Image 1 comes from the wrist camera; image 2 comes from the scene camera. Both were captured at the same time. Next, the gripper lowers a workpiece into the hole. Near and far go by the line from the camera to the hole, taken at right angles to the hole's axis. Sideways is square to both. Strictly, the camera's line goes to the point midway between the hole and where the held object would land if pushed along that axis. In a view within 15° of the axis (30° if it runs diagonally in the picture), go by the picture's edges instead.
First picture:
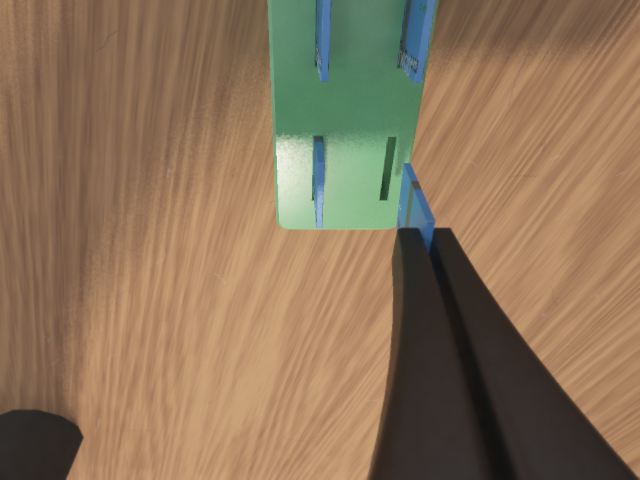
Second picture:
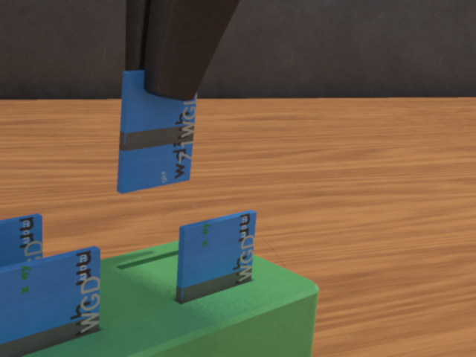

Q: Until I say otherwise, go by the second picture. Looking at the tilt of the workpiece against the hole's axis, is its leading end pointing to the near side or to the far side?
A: far side

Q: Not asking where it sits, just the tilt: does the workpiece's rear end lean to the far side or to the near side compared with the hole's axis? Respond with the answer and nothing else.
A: near side
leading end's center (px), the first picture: (402, 197)
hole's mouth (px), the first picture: (387, 170)
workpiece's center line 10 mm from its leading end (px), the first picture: (408, 214)
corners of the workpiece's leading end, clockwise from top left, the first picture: (403, 162), (410, 162), (402, 228), (395, 228)
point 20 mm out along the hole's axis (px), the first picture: (399, 198)
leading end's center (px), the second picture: (154, 186)
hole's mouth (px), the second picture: (155, 257)
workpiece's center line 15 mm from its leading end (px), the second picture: (158, 133)
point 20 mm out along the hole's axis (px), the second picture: (158, 189)
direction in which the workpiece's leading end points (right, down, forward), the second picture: [-0.10, 0.95, 0.30]
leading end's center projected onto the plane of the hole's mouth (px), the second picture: (151, 257)
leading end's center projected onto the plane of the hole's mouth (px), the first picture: (389, 168)
